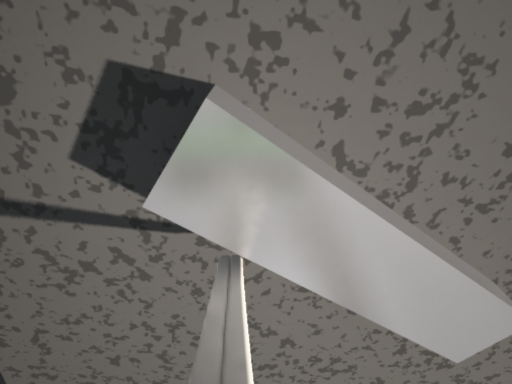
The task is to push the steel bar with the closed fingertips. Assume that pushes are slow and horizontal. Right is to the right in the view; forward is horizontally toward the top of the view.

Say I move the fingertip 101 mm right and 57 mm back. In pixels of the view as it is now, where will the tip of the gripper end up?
(411, 328)

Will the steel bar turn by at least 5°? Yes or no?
No
